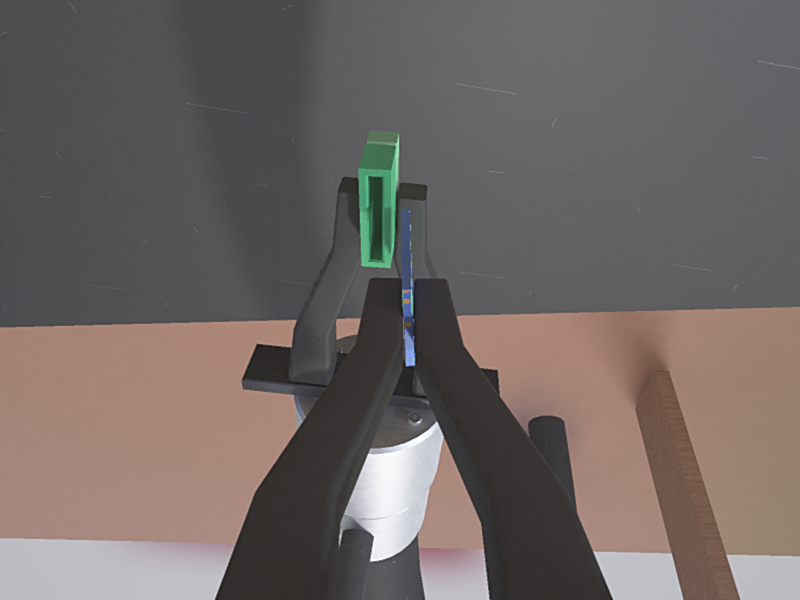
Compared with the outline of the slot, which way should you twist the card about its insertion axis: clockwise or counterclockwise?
Twist it clockwise.
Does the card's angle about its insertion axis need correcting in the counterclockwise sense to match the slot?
No.
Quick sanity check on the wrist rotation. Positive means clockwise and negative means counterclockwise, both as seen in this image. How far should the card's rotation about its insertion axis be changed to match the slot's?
3.6°
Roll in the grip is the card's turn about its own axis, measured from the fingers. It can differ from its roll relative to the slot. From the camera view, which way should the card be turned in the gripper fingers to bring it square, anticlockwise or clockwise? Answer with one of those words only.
clockwise
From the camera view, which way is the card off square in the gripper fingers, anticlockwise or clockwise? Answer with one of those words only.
anticlockwise
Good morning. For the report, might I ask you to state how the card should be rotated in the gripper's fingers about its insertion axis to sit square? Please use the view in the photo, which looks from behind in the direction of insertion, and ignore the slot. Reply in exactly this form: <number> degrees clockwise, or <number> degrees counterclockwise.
3.6 degrees clockwise
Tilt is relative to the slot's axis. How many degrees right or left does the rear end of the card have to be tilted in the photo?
5.0° left.
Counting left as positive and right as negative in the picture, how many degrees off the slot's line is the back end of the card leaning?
-5.0°
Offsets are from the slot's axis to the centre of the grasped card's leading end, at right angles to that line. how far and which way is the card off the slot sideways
9.4 mm right
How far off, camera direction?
5.9 mm too far from the camera.
